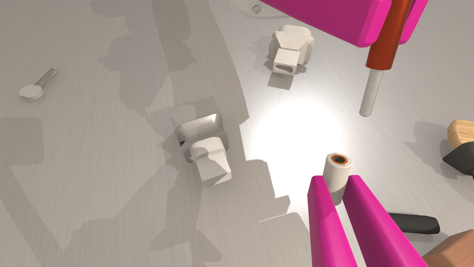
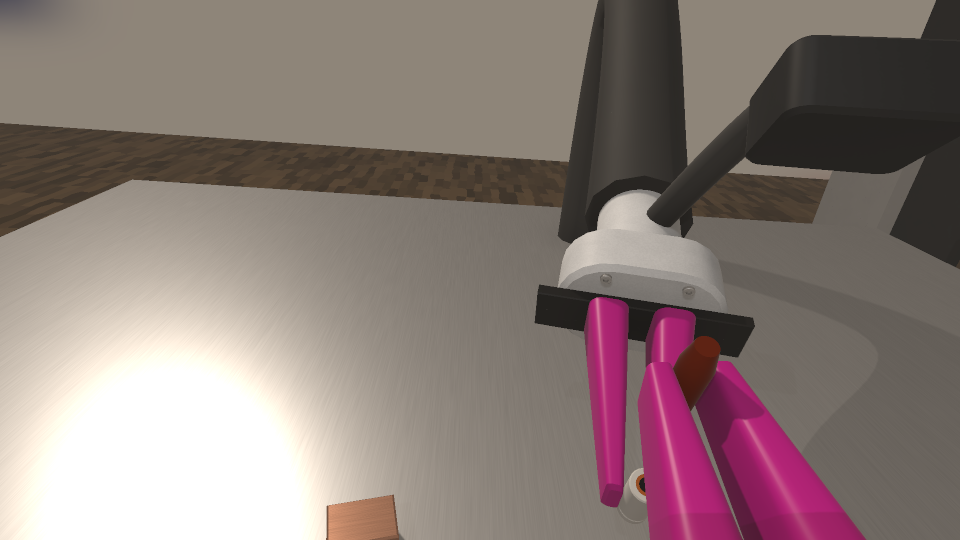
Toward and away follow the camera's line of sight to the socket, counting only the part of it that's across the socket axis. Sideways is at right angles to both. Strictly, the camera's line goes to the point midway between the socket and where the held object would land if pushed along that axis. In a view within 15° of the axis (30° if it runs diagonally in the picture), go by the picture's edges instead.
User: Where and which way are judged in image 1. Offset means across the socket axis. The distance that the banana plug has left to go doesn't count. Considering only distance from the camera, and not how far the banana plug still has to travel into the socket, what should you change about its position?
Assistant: Move it farther from the camera
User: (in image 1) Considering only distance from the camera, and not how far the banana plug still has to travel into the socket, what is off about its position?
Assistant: It is too close to the camera
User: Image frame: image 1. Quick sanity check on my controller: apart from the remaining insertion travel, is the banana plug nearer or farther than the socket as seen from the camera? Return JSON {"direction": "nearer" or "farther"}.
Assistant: {"direction": "nearer"}
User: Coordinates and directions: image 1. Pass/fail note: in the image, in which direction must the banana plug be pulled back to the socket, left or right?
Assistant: Left
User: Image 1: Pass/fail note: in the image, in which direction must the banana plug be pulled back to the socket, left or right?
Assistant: Left
